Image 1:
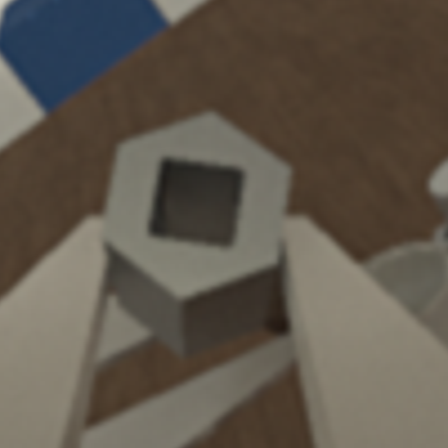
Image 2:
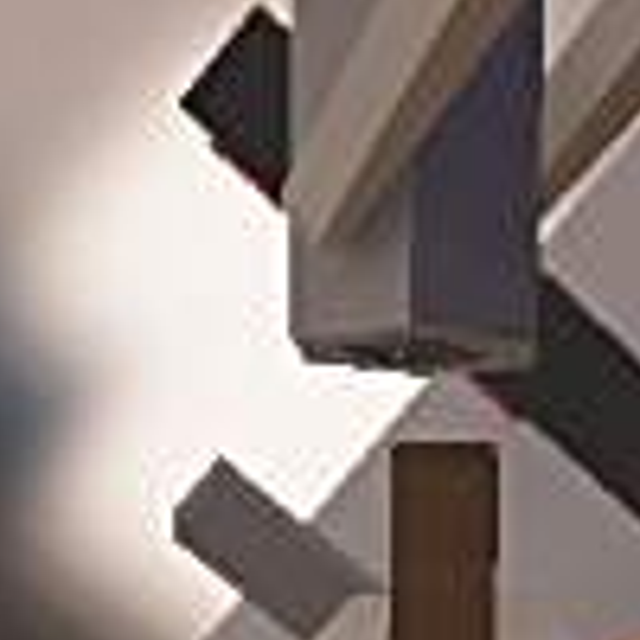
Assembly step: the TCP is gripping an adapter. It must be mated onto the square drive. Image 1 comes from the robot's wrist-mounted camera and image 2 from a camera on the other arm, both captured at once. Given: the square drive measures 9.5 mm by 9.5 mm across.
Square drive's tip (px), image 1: (272, 282)
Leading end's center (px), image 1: (197, 278)
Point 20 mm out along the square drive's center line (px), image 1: (233, 253)
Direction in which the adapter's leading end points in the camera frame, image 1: [0.02, 0.35, 0.94]
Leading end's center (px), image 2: (414, 353)
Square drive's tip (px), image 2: (444, 451)
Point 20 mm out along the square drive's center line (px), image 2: (444, 220)
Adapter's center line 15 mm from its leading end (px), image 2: (417, 172)
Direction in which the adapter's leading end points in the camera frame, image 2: [-0.02, 1.00, 0.00]
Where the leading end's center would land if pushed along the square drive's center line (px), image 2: (415, 470)
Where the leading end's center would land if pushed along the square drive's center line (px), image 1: (217, 291)

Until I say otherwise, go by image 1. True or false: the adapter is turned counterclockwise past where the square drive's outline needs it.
False

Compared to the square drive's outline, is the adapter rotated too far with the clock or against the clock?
with

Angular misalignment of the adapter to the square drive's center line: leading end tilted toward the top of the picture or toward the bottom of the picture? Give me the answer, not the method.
Down

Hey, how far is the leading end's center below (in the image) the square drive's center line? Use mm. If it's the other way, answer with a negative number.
0.8

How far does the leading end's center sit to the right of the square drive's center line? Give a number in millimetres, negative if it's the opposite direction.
-8.1

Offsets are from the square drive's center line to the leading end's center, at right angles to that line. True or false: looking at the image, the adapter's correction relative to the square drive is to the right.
True

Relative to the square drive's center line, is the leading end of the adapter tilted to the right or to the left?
Left
